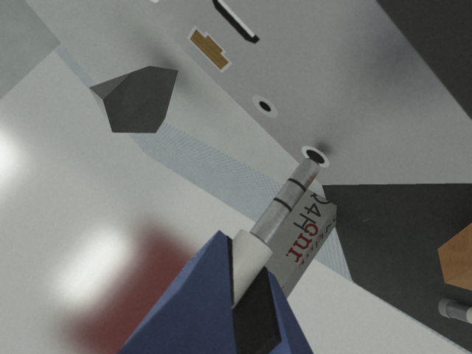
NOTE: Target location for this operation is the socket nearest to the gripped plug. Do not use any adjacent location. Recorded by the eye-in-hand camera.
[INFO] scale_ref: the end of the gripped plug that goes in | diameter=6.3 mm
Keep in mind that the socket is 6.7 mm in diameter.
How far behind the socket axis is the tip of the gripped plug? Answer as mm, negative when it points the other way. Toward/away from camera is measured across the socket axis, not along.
-1.2
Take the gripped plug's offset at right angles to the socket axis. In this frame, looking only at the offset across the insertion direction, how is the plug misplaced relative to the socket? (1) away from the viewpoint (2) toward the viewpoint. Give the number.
2
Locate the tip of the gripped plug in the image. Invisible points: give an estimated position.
[313, 162]
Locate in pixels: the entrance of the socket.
[315, 156]
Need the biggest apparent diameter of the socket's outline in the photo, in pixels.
22
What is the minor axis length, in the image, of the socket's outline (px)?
9
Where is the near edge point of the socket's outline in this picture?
[318, 152]
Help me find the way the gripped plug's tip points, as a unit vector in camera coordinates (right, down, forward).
[0.60, -0.76, 0.25]
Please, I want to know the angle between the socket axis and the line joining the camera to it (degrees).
66
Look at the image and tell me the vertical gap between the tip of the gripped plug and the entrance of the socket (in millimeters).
2.5
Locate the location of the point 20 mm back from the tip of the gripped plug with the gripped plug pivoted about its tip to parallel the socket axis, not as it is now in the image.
[276, 213]
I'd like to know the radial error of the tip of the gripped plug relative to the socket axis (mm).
1.4
